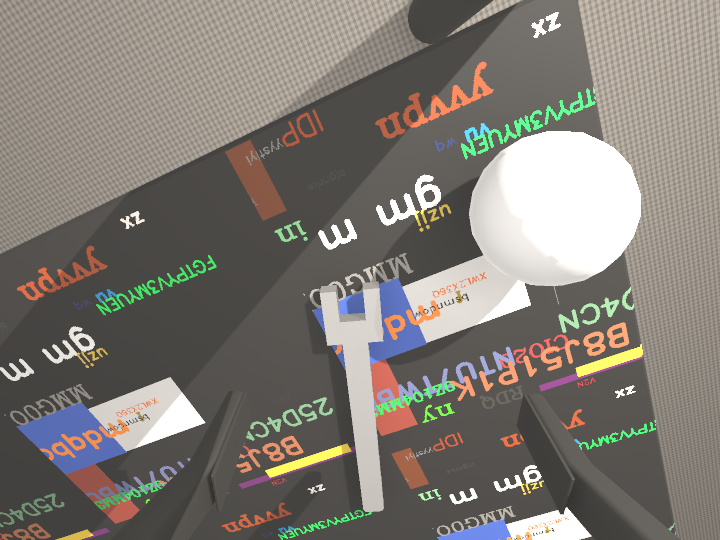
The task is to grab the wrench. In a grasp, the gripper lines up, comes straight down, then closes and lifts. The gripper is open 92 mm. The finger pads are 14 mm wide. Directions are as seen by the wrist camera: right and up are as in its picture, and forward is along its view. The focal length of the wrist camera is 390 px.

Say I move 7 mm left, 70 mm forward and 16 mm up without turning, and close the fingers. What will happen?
It's held firmly, and lifts cleanly.

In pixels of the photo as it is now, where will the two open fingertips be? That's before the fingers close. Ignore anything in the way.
(273, 329) and (450, 331)

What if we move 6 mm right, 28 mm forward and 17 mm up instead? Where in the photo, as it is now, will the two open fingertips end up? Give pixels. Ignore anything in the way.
(284, 341) and (507, 343)

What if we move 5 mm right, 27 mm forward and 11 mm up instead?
(281, 358) and (505, 360)
